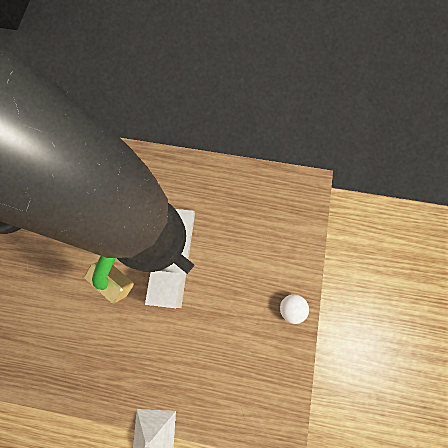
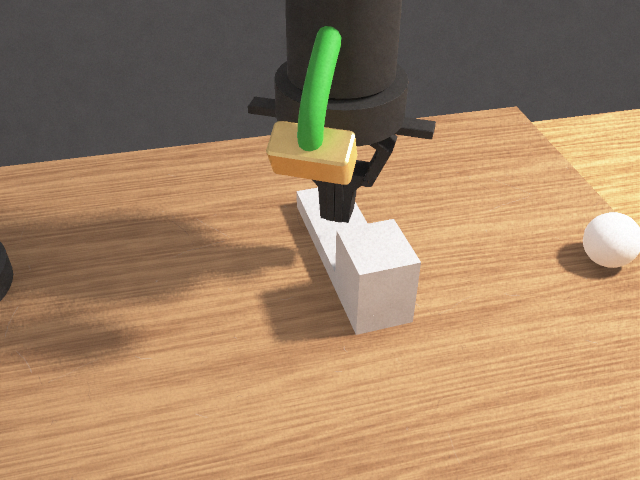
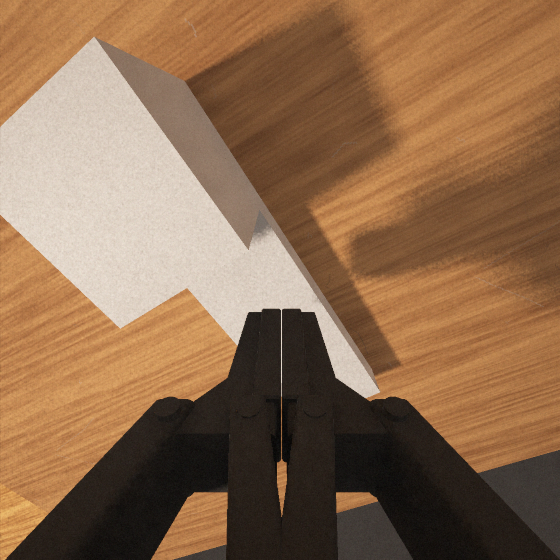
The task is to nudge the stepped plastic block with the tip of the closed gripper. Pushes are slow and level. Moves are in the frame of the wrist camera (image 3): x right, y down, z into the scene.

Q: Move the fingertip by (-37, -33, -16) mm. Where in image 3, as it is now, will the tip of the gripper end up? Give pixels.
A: (137, 221)

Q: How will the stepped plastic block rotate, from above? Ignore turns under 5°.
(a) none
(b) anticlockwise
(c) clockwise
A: a

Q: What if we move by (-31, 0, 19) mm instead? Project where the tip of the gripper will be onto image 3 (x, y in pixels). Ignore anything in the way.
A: (197, 327)

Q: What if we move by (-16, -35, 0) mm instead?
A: (231, 223)

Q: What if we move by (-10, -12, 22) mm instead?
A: (255, 295)
